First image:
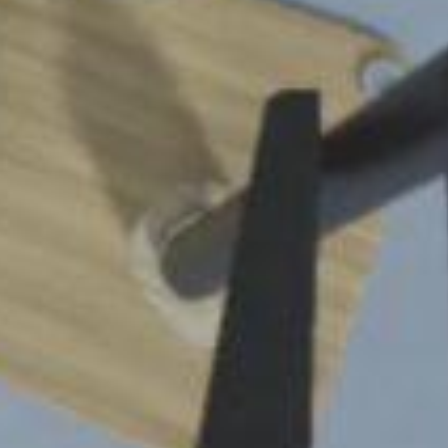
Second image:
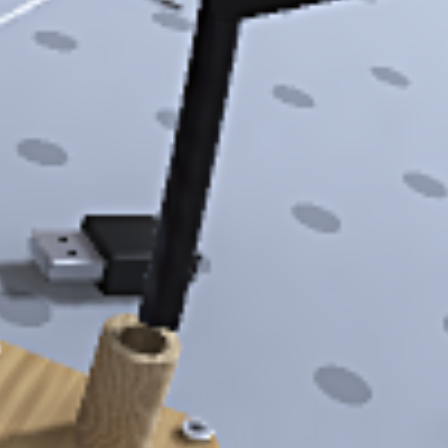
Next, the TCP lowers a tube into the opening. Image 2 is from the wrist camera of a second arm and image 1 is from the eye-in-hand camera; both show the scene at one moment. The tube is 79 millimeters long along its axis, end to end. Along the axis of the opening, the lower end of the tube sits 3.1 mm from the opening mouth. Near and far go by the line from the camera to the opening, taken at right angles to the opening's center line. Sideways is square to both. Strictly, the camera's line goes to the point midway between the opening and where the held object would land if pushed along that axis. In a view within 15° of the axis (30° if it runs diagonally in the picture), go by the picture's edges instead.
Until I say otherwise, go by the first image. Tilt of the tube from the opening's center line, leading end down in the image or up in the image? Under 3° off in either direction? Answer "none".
none

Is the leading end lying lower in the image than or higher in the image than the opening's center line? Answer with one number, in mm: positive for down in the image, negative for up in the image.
2

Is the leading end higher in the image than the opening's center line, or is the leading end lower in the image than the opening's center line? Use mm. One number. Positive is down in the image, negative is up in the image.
2

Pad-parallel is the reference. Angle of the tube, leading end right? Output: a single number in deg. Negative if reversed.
-21

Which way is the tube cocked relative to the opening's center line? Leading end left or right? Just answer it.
left

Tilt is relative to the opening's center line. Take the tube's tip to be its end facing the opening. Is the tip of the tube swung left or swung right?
It's swung left.
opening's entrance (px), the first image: (194, 248)
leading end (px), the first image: (194, 263)
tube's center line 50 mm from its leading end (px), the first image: (350, 169)
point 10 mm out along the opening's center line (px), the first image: (184, 230)
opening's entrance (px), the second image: (141, 338)
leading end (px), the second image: (158, 323)
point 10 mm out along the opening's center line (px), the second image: (156, 288)
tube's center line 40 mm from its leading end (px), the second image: (207, 85)
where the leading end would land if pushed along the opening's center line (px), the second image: (153, 338)
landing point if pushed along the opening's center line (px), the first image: (197, 268)
